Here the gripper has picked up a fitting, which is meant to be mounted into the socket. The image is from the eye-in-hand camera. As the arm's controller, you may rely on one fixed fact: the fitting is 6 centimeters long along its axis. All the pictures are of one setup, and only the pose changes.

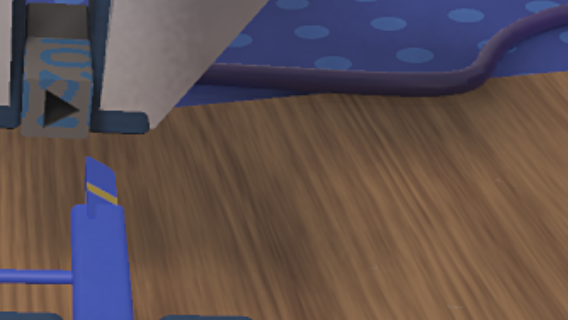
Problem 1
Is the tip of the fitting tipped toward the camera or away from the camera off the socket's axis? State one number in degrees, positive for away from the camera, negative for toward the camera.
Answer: 0
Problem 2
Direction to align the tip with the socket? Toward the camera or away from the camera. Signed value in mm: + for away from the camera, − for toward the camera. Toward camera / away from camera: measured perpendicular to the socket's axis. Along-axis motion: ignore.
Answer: -2

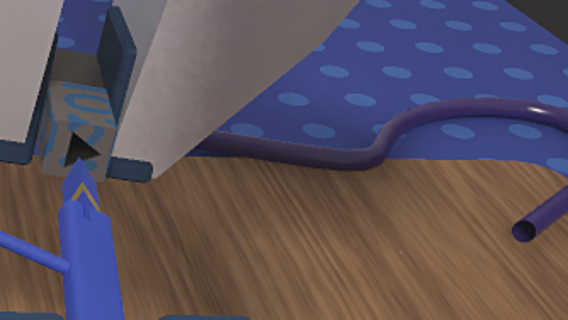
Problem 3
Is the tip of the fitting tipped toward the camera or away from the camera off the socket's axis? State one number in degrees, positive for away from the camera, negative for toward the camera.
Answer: -1
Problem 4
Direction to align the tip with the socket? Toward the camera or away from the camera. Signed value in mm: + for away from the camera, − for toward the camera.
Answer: 4

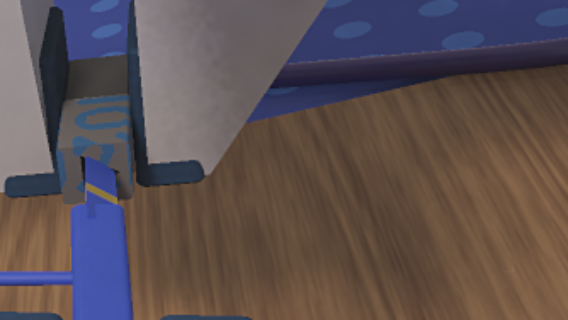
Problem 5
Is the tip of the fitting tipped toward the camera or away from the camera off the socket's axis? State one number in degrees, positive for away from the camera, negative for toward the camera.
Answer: 1
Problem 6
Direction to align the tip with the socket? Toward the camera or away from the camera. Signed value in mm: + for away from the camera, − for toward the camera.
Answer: 1

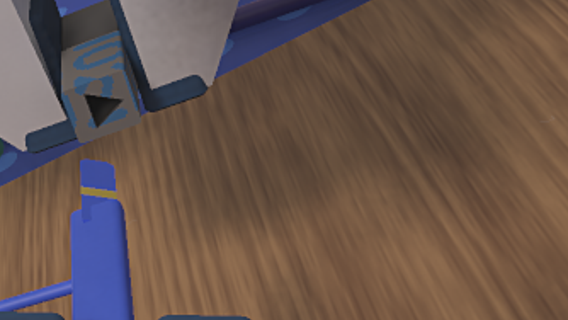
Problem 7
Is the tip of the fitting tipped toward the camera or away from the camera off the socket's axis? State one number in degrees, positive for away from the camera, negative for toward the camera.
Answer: 0
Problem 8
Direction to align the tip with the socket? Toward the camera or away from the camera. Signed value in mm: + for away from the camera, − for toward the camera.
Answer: 0
